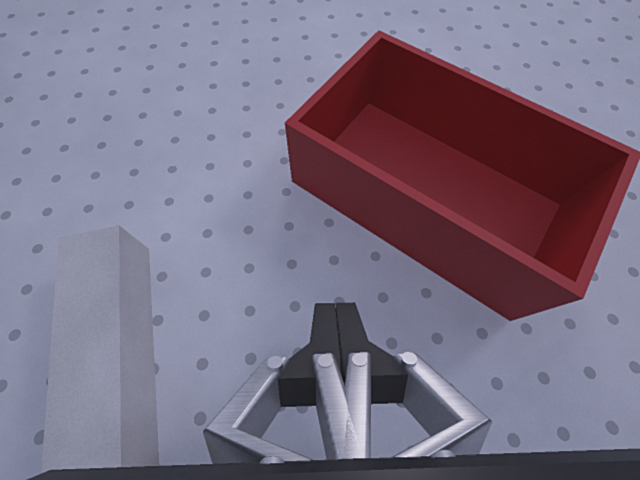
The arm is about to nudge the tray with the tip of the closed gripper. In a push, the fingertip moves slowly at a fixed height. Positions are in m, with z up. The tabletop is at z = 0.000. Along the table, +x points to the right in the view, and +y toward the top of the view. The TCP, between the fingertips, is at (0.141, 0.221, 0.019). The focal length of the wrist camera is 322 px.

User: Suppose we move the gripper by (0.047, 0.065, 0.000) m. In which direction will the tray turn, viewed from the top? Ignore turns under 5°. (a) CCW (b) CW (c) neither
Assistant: c
